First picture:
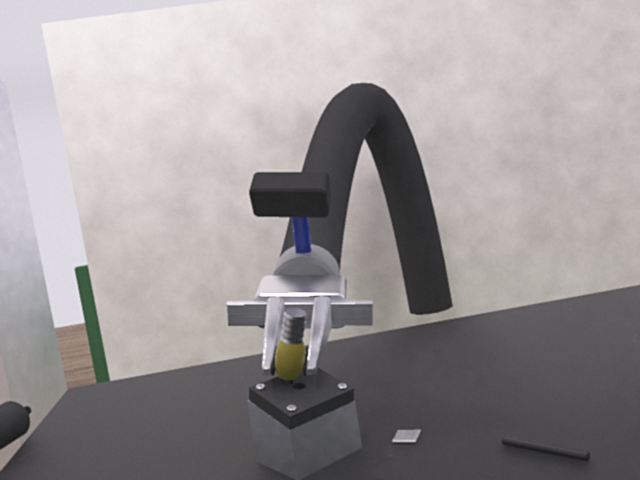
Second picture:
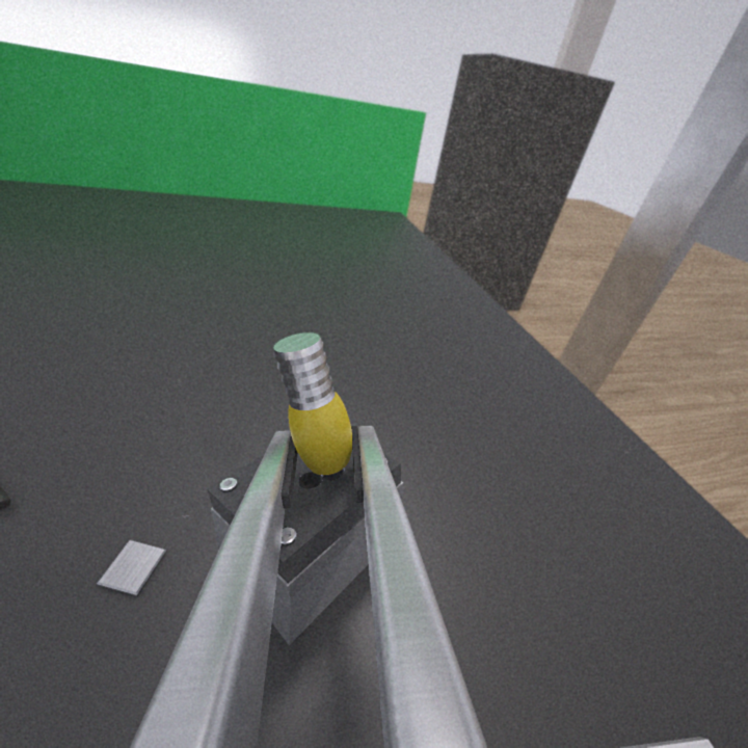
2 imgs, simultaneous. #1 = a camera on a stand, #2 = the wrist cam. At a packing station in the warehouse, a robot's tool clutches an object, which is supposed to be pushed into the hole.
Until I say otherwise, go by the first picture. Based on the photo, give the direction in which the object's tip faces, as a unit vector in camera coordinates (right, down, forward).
[-0.13, 0.94, 0.30]
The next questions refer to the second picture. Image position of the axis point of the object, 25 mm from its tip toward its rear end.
[316, 413]
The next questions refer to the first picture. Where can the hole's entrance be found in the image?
[299, 385]
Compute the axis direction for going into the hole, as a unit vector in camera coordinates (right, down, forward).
[-0.01, 0.95, 0.30]
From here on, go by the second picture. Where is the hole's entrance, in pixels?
[310, 479]
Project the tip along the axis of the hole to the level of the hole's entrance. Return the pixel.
[333, 477]
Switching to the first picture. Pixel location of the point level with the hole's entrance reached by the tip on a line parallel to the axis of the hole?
[286, 385]
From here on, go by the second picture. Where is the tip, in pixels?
[333, 472]
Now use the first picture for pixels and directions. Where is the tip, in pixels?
[286, 382]
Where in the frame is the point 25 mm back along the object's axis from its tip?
[291, 348]
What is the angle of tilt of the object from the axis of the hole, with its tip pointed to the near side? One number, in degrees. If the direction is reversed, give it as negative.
-1
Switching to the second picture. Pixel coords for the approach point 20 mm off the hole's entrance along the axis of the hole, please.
[303, 433]
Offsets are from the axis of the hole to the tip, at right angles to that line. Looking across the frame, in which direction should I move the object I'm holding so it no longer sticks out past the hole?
To the left.
